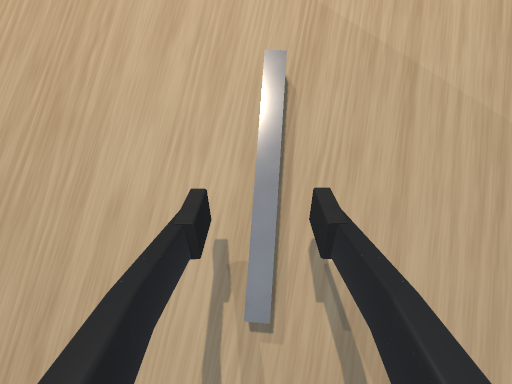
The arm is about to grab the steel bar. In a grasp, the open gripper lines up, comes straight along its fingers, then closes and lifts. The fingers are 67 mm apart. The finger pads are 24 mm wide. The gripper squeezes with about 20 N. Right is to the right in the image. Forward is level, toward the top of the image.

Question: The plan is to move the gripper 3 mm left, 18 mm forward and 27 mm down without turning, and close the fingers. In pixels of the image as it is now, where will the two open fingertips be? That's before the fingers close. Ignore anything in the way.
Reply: (214, 185) and (298, 184)

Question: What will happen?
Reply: It's held firmly, and lifts cleanly.

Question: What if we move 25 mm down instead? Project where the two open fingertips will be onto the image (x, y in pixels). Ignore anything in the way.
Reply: (216, 207) and (303, 207)

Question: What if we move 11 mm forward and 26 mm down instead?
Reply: (217, 193) and (302, 193)

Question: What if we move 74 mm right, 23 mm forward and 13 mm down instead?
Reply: (315, 175) and (407, 174)
